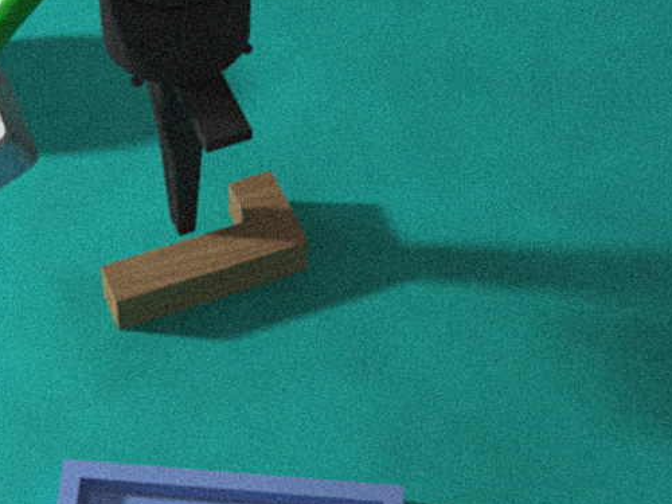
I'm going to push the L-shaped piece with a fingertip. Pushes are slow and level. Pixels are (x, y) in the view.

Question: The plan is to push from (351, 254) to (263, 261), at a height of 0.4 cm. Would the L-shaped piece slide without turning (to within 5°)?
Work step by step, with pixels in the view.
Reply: In the view, it goes mostly left.
The center of mass is at (216, 256). Projected to the push's height, it's at (216, 265).
The push's line passes through the center of mass.
Pushing left, through the center of mass, slides it with almost no turn.
Answer: Yes
